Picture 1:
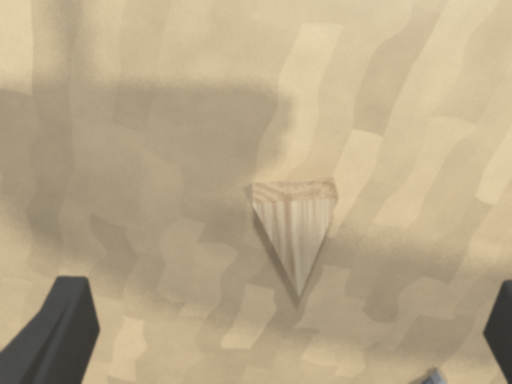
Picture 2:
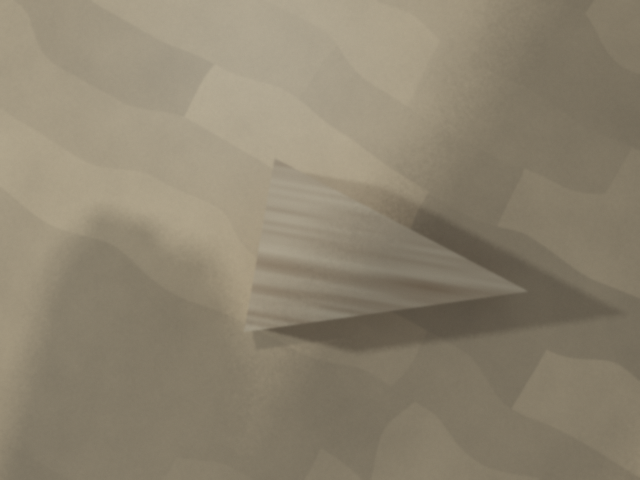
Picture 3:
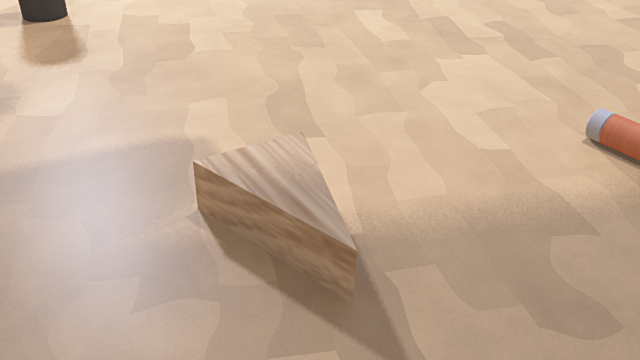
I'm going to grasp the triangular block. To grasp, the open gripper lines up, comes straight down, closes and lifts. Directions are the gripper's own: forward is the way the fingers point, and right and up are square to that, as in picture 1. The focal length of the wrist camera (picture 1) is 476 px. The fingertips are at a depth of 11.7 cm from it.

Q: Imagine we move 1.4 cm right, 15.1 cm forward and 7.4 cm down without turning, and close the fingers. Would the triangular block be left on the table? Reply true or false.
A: false

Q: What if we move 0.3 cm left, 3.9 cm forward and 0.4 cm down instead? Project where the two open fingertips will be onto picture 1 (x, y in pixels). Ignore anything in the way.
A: (122, 223) and (426, 225)

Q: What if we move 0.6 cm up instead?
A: (90, 284) and (498, 288)
